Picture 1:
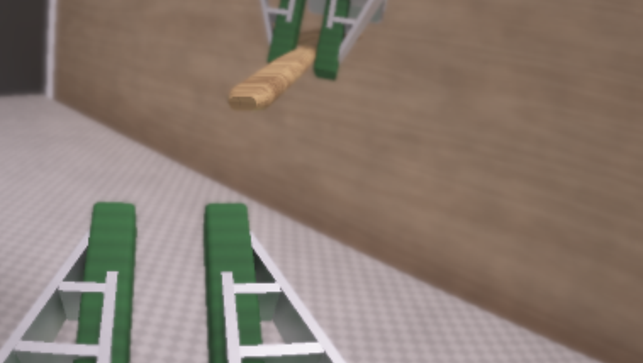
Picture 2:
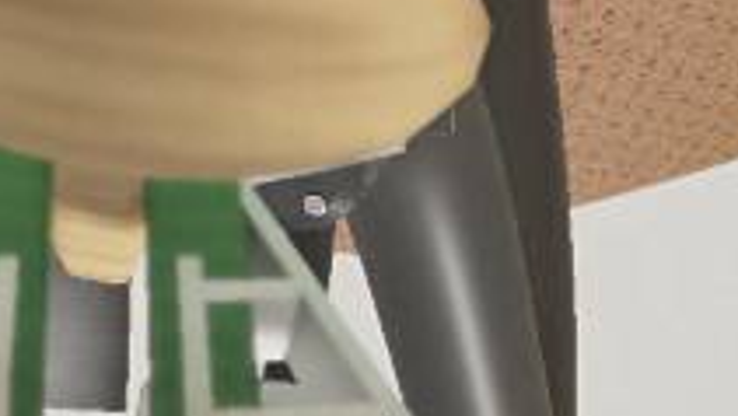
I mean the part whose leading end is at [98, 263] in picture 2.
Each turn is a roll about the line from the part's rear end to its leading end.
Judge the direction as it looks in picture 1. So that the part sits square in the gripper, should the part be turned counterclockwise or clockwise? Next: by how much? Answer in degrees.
Clockwise, 11 degrees
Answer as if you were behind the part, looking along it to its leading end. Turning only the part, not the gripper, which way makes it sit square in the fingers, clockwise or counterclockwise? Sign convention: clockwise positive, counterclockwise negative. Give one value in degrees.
-11
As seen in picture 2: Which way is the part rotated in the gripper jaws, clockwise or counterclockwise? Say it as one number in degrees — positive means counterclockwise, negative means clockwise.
-11
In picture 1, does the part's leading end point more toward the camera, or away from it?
Toward
